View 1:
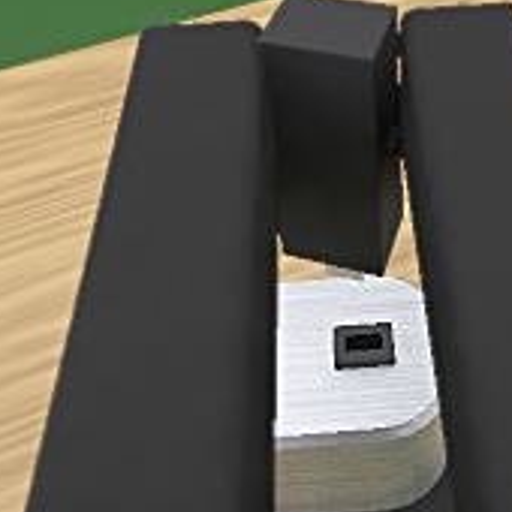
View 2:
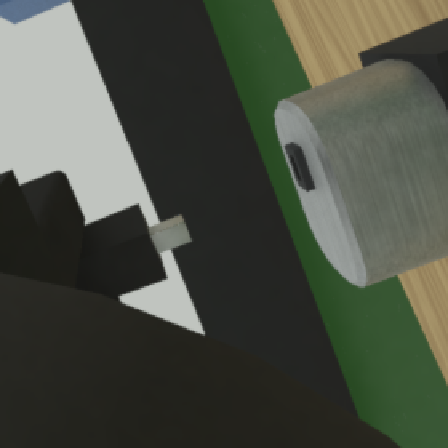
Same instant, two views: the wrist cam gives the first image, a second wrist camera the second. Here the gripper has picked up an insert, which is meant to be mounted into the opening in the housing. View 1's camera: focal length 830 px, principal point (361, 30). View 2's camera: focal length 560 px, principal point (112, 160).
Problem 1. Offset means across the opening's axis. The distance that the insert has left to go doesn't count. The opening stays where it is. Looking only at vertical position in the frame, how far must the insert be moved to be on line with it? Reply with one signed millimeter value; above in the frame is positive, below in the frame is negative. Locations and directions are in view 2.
+3.5 mm
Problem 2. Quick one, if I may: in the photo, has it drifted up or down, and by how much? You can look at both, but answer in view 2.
Down, 3.5 mm
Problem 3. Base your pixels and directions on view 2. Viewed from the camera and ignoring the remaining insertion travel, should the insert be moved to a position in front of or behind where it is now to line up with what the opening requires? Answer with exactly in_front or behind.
behind
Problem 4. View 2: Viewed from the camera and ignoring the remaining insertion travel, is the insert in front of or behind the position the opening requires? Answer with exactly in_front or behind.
in_front
